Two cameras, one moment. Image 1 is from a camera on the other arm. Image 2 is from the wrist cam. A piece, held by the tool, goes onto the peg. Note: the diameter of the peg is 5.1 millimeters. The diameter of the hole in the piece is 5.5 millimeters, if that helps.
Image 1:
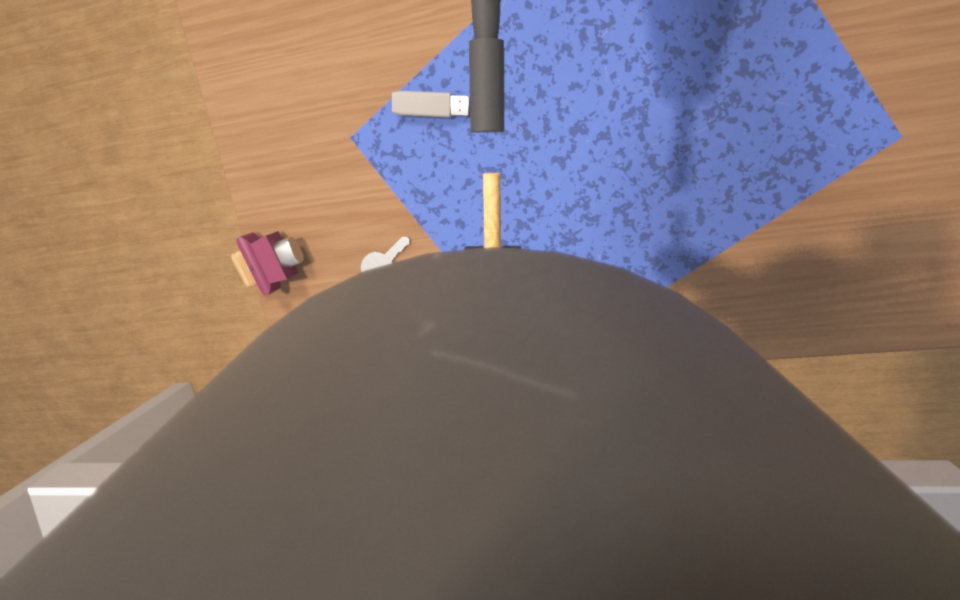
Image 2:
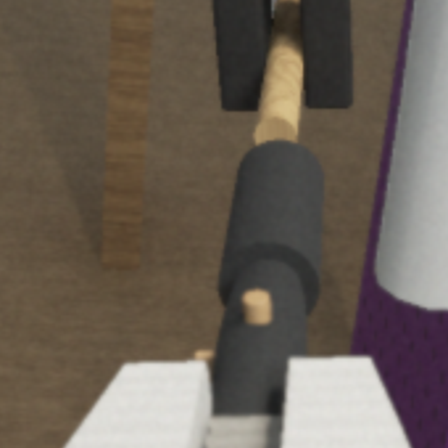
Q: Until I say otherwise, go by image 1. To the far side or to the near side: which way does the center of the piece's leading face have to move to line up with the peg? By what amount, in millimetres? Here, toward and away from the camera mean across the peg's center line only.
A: near side, 0.1 mm

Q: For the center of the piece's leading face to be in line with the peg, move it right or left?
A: right

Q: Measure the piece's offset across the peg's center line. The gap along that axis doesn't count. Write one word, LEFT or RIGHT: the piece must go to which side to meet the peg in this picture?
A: RIGHT

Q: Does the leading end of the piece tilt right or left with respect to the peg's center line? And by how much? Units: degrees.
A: 0 deg
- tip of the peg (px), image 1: (491, 173)
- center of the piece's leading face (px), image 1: (487, 132)
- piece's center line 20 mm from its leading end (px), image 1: (486, 57)
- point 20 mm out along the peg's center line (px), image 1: (491, 101)
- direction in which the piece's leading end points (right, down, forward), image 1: [0.02, 0.97, 0.26]
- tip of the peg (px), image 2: (275, 137)
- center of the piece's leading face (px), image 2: (280, 179)
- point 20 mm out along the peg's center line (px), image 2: (266, 212)
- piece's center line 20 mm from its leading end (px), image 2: (271, 266)
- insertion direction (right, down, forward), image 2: [0.00, -0.55, 0.83]
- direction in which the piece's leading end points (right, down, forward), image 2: [0.00, -0.55, 0.83]
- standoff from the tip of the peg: 11.7 mm
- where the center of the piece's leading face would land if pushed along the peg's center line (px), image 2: (285, 137)
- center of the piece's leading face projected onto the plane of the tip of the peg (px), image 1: (488, 173)
